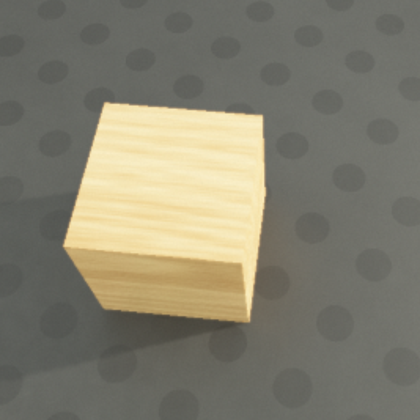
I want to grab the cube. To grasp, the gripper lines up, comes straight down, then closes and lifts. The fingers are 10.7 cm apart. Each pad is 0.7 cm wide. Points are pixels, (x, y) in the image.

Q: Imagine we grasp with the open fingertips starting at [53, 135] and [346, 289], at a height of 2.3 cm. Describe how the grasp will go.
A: It's held firmly, and lifts cleanly.
